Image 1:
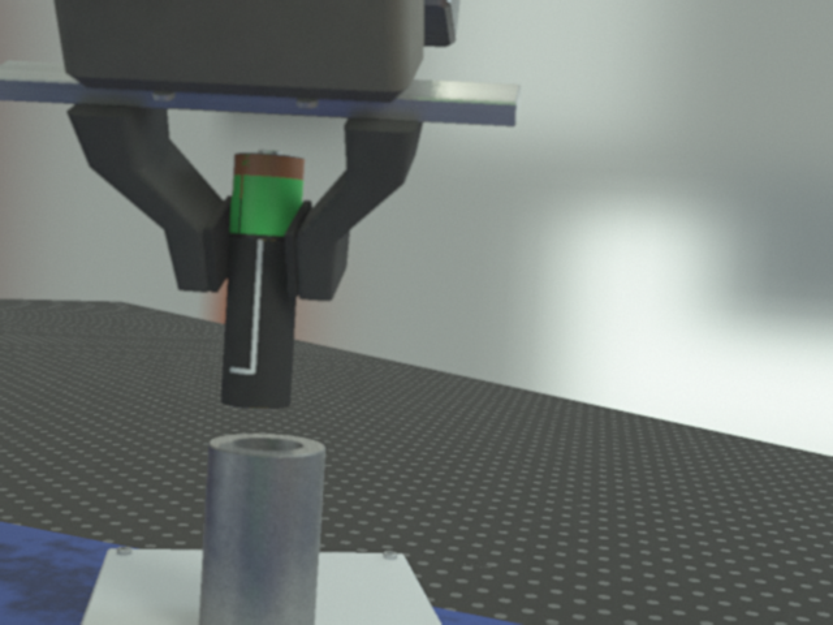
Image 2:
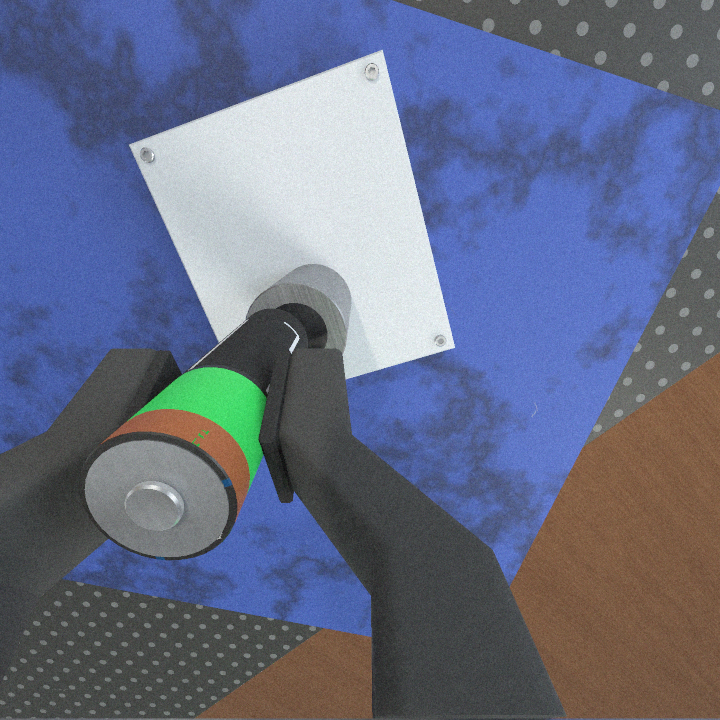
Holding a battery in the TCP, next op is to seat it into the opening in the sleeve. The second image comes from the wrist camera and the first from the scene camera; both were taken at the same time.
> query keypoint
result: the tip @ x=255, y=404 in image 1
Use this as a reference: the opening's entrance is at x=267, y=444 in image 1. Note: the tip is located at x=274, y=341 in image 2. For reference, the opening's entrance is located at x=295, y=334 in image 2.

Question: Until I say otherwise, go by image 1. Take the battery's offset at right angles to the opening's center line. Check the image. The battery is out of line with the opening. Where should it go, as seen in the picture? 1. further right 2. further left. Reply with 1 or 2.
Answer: 1
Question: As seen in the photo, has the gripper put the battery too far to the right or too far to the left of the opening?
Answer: It has put it too far to the left.
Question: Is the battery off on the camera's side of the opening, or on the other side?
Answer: the other side
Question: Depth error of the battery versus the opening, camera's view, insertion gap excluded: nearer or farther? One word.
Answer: farther
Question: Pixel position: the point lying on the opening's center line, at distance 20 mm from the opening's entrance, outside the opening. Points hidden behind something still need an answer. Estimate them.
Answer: x=271, y=368
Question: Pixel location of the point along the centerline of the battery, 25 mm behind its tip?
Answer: x=261, y=309
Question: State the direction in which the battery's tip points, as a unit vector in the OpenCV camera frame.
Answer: [-0.07, 1.00, 0.06]
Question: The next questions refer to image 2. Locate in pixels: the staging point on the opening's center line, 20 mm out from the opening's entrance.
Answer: x=282, y=356
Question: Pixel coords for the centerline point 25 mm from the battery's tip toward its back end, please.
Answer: x=249, y=375
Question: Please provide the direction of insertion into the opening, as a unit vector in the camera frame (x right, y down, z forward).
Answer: [0.00, -0.34, 0.94]
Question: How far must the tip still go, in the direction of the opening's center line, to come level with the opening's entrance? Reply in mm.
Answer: 10.0 mm
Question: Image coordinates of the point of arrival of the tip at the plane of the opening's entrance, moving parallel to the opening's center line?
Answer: x=281, y=331
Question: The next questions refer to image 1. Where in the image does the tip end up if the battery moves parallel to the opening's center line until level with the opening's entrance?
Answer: x=253, y=442
